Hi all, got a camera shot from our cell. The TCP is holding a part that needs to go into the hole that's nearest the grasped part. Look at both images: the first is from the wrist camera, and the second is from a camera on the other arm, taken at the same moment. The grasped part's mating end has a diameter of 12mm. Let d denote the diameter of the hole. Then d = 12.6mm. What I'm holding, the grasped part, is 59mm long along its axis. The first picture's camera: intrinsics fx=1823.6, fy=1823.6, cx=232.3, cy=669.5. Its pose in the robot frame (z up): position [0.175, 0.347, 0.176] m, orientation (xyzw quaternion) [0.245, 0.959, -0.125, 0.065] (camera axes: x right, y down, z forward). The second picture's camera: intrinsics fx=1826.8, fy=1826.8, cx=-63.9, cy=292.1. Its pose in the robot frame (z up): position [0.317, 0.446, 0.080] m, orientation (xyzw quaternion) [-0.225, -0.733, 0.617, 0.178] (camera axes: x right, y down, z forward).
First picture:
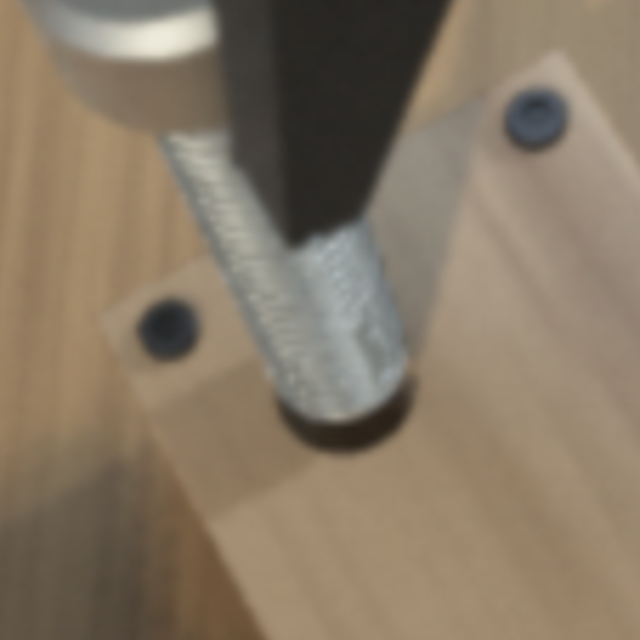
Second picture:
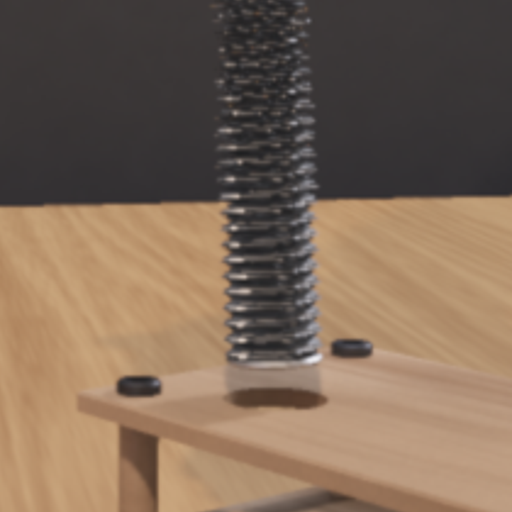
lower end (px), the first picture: [338, 358]
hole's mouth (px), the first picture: [345, 386]
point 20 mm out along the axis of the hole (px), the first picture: [312, 292]
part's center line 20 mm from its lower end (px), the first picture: [294, 243]
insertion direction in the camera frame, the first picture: [0.19, 0.21, 0.96]
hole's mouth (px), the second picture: [275, 398]
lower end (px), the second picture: [273, 362]
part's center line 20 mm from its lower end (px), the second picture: [267, 198]
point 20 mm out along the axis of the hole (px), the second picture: [278, 235]
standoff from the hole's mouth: 4.3 mm
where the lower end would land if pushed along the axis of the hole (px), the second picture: [273, 397]
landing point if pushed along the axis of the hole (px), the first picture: [345, 376]
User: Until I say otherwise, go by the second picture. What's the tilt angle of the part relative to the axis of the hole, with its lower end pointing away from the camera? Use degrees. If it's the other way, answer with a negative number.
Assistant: -3
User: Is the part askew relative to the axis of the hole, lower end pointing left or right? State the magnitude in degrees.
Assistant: 3° right
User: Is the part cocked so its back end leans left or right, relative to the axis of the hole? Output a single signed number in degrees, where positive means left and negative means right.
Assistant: +3
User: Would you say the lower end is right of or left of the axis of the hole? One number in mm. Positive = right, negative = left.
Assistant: -0.3
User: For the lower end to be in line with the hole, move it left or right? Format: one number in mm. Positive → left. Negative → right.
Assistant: -0.3
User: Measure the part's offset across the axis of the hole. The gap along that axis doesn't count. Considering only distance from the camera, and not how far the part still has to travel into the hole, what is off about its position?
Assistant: It is too far from the camera
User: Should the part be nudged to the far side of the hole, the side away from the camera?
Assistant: No
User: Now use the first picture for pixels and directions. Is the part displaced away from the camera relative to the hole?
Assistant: Yes
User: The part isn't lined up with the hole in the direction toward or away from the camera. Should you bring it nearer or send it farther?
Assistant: Nearer
